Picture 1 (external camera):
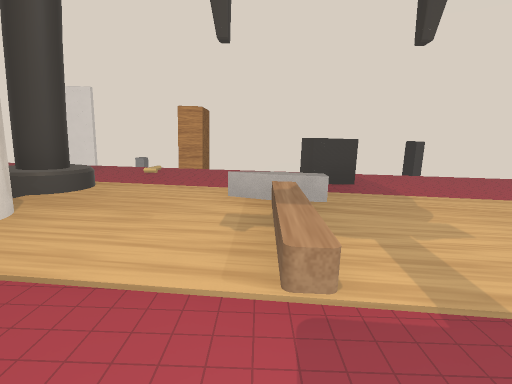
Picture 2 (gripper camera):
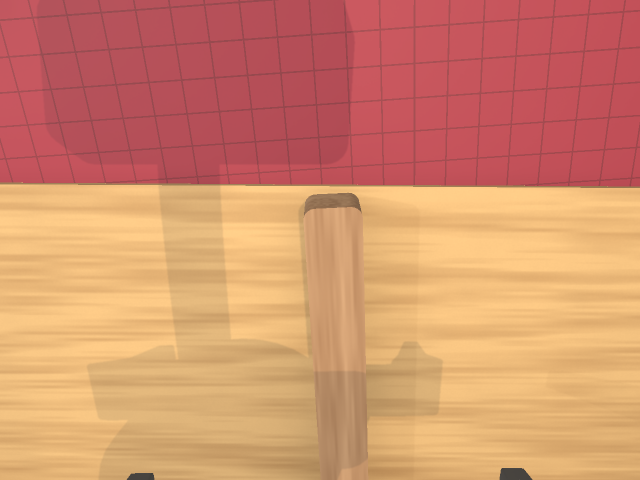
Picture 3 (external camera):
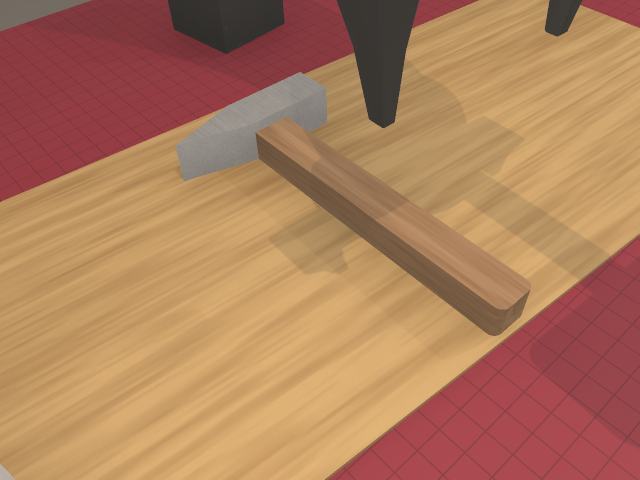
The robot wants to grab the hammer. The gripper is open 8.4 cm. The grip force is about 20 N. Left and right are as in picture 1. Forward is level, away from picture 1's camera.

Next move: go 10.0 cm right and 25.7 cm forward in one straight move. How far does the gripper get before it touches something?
All the way
